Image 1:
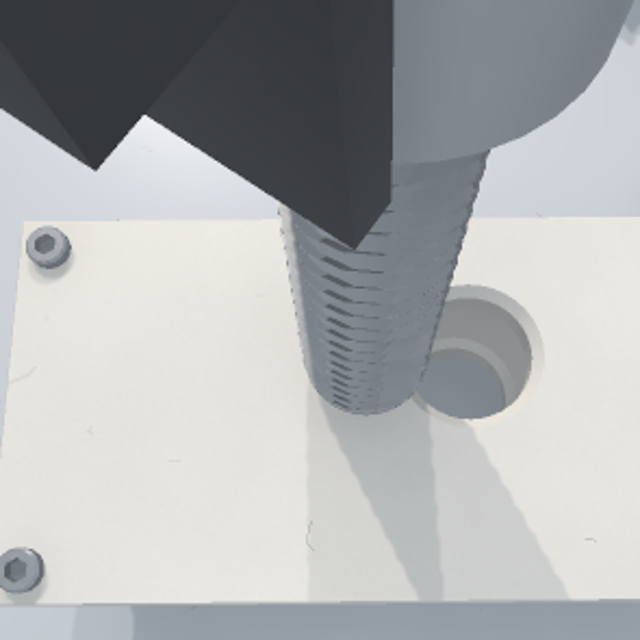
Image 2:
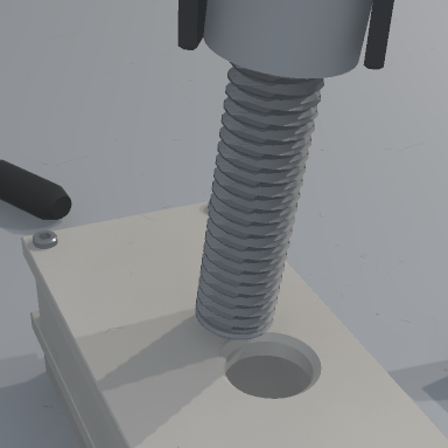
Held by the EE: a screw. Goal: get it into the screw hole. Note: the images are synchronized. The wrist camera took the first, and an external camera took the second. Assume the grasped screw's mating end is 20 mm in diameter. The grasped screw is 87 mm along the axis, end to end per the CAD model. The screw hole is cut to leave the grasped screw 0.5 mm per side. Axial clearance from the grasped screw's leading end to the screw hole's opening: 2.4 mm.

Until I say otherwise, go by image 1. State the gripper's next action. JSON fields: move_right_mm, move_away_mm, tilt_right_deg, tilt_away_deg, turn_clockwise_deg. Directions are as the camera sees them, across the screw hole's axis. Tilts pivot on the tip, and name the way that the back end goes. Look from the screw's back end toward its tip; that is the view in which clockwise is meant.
{"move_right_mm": 16.6, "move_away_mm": 4.0, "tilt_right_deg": -2, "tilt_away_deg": -5, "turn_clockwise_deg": 0}
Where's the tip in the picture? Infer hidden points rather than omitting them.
(365, 358)
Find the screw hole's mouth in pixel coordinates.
(470, 354)
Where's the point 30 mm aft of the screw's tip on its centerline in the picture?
(371, 261)
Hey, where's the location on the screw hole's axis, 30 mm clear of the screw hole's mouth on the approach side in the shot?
(499, 275)
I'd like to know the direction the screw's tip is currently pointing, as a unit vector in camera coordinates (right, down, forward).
[-0.05, 0.26, 0.97]
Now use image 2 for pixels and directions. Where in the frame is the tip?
(233, 316)
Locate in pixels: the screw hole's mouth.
(269, 363)
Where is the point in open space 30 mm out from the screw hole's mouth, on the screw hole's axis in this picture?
(279, 255)
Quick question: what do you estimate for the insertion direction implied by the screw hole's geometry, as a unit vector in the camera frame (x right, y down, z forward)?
[-0.03, 0.78, 0.63]
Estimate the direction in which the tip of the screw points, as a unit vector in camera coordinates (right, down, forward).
[-0.12, 0.76, 0.64]
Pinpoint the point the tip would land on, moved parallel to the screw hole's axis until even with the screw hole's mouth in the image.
(233, 324)
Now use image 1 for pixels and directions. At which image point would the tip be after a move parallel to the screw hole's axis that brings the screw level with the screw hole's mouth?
(366, 363)
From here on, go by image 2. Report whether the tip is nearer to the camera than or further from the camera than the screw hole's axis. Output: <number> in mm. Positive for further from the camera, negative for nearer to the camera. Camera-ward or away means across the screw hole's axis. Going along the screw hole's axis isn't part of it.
14.3
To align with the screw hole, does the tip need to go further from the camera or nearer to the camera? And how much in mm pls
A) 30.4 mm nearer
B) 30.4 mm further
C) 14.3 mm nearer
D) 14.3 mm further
C
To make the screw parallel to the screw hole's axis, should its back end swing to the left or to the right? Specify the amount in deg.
Left, 5 degrees
